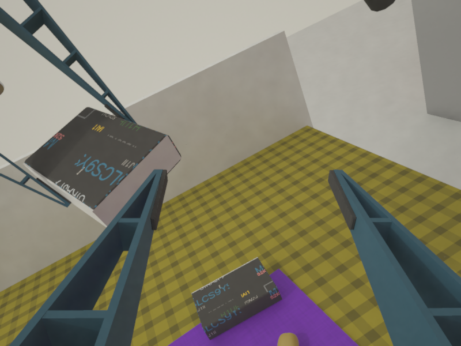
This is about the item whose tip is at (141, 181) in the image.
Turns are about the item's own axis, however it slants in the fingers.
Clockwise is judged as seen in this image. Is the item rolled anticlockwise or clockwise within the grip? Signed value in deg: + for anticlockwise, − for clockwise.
-6
